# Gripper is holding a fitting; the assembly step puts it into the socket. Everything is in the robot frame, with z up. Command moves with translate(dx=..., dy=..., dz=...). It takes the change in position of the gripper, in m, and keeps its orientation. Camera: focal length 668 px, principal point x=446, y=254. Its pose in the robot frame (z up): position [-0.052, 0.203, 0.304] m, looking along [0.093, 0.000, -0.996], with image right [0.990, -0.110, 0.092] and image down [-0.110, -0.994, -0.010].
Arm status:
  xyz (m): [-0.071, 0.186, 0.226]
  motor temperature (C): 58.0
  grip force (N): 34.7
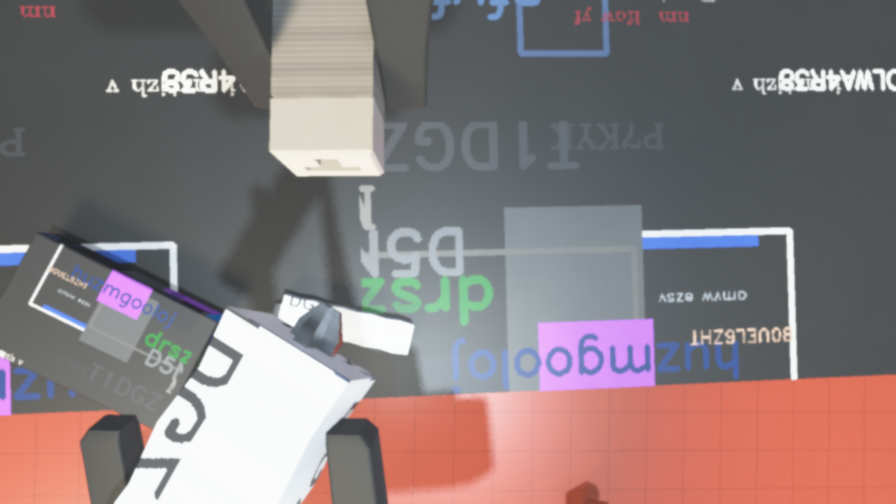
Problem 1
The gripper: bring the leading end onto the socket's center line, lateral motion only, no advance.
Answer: translate(dx=0.000, dy=0.000, dz=0.003)
